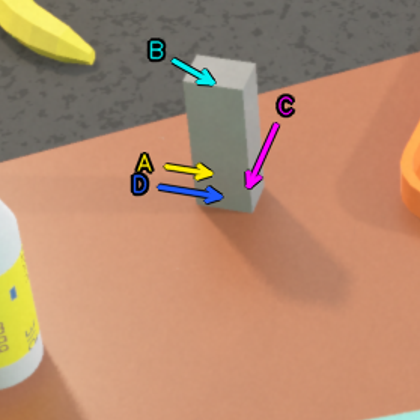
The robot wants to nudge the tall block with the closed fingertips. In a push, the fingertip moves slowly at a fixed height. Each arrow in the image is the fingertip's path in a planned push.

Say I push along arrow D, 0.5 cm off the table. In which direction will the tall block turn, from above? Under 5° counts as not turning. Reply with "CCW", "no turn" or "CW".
CCW
